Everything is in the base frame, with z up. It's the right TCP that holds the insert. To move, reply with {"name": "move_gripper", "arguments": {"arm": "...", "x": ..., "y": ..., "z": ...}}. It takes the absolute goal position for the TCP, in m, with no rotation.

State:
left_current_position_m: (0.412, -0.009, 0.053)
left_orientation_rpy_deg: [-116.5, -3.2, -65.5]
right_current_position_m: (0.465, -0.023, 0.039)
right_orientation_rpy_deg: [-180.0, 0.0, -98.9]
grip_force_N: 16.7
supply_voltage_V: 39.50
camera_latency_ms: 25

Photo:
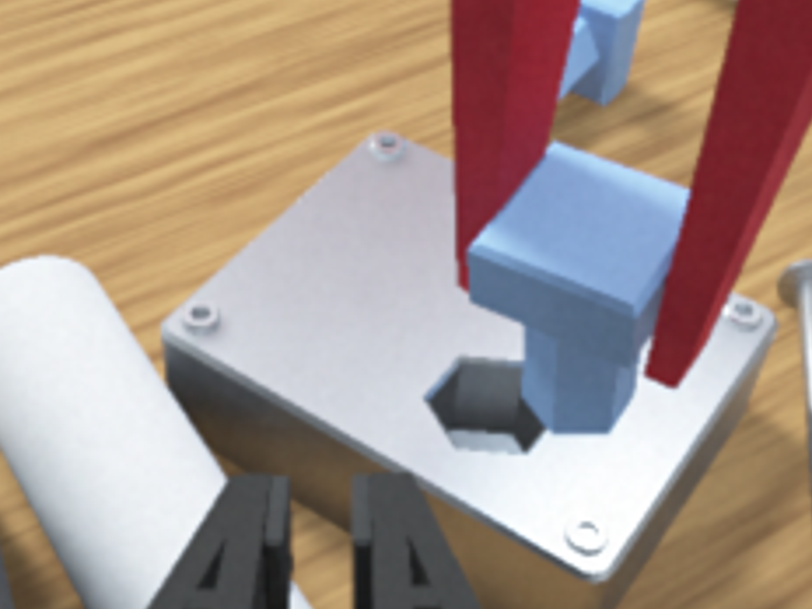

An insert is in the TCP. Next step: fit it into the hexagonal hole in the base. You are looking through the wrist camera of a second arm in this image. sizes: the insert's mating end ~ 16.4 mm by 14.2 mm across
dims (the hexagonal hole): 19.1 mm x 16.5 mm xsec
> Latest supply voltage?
39.50 V
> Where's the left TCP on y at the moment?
-0.009 m
